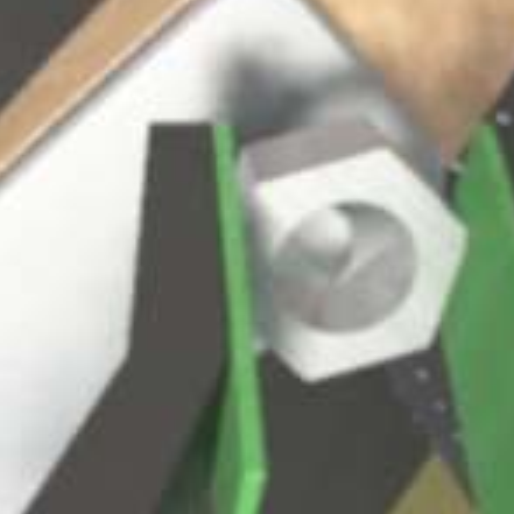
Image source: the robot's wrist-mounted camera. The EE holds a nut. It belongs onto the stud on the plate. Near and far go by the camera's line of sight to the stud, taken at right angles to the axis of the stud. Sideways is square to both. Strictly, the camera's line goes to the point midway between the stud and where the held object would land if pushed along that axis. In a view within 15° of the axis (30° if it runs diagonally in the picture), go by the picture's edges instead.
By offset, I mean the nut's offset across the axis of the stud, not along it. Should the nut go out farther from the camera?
Yes

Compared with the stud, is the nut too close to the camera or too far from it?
Too close

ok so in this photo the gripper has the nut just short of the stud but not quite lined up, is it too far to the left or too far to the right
too far to the right
